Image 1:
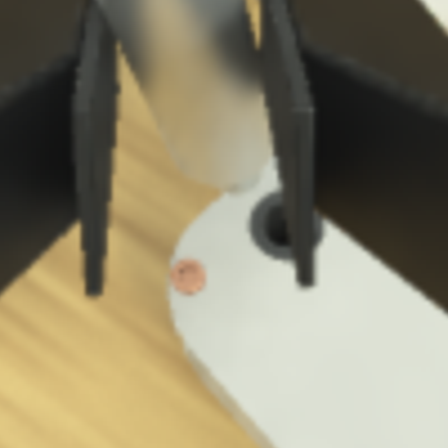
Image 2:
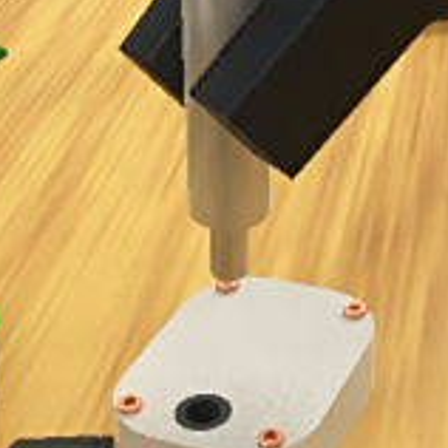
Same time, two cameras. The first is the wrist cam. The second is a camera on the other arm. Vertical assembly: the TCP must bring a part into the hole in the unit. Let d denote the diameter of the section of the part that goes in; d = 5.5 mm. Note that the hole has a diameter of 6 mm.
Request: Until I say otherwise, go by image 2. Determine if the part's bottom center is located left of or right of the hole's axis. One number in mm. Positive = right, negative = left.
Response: 6.4
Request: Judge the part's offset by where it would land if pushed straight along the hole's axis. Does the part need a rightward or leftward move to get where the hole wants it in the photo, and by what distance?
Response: Leftward, 6.4 mm
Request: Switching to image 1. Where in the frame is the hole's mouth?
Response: [287, 224]
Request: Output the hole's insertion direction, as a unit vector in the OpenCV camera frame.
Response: [0.13, 0.56, 0.82]
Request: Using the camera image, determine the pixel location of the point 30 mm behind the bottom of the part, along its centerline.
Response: [190, 45]
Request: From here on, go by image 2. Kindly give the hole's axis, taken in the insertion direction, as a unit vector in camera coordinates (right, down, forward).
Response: [0.05, 0.75, 0.66]
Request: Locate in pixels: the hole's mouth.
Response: [203, 412]
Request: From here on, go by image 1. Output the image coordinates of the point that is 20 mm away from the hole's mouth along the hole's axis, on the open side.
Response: [277, 152]
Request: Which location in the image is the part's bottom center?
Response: [237, 173]
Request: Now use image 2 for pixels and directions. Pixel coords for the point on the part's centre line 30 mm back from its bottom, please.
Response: [227, 81]
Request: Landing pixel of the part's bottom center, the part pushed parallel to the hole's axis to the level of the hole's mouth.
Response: [243, 414]
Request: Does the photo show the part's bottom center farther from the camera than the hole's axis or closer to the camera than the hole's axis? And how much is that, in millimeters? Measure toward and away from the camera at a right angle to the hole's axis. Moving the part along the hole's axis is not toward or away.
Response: Closer, 1.8 mm
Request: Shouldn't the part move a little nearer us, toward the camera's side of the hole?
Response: No
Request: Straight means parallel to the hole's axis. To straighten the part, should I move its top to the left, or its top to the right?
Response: Top to the left
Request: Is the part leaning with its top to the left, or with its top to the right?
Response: Top to the right
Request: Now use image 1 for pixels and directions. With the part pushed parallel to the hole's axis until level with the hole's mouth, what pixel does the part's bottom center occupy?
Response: [256, 267]
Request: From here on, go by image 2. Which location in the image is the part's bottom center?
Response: [229, 275]
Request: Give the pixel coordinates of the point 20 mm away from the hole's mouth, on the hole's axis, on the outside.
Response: [189, 310]
